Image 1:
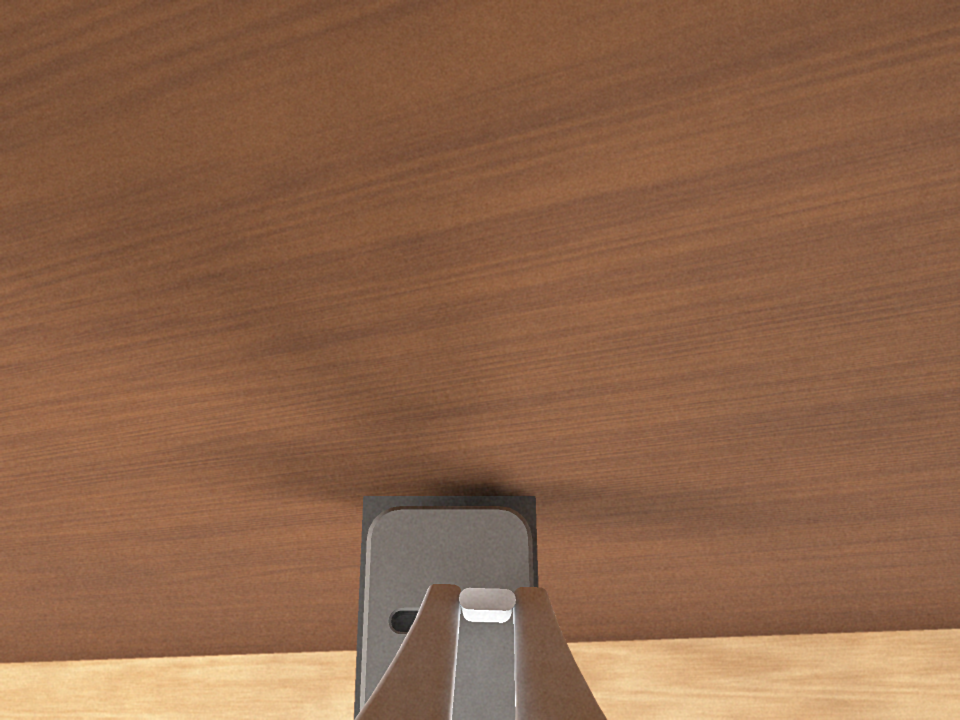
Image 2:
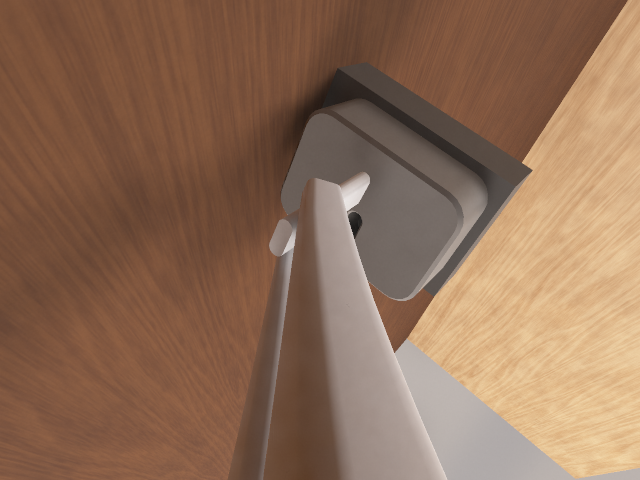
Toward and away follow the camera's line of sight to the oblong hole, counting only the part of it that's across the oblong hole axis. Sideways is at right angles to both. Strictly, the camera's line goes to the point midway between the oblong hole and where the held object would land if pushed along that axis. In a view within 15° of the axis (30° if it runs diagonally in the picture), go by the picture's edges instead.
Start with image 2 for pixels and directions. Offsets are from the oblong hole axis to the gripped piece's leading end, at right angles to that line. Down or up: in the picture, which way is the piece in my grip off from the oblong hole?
up
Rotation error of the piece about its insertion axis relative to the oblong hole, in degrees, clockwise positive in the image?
+2
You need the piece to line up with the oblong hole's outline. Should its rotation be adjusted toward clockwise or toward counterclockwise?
It should be adjusted toward counterclockwise.
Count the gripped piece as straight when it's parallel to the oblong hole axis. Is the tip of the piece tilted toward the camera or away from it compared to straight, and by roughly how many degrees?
Toward the camera, 2°
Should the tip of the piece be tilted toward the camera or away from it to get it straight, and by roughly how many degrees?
Away from the camera, 2°
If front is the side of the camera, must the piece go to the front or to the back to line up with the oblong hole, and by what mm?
To the back, 13 mm.
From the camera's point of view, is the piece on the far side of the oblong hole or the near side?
The near side
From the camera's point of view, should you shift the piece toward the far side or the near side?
The far side
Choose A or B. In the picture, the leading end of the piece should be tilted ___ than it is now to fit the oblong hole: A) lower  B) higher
A
